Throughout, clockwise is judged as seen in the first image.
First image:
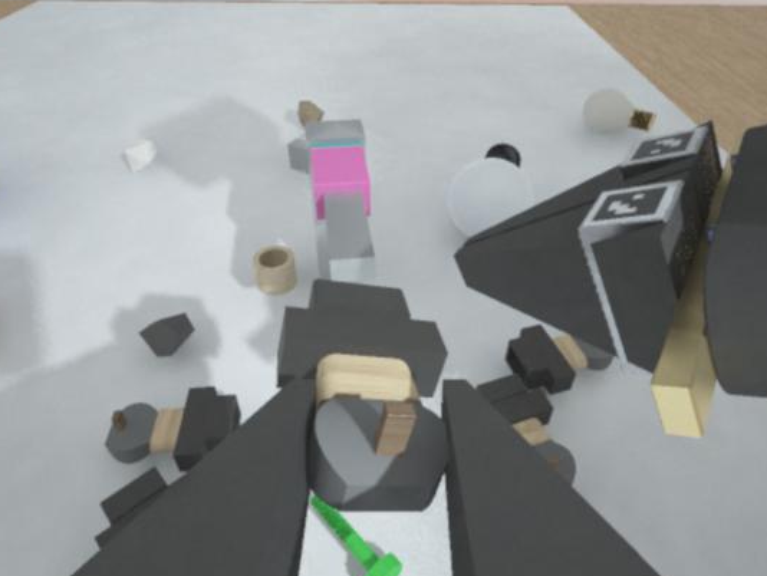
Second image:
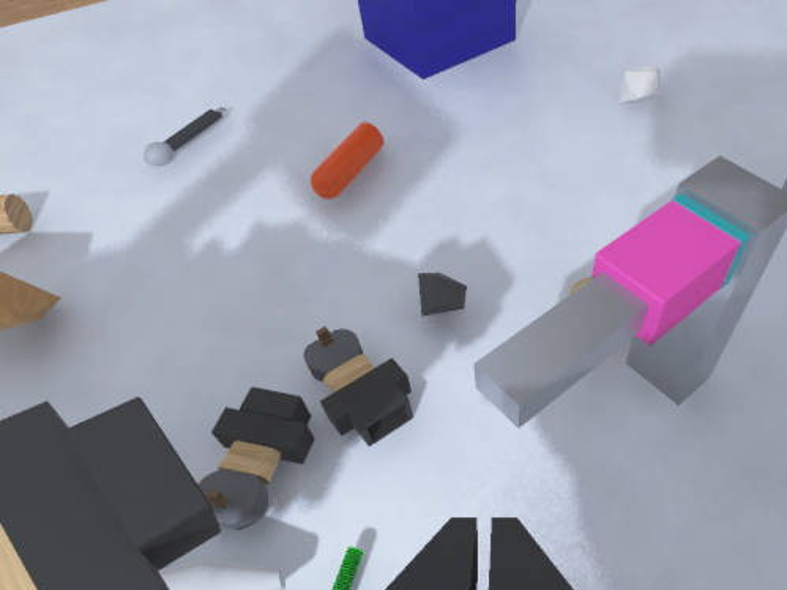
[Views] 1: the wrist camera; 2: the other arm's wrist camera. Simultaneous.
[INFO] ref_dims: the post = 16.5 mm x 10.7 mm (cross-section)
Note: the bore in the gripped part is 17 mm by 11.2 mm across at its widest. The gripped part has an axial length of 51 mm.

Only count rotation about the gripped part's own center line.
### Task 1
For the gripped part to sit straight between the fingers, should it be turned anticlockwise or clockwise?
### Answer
Anticlockwise
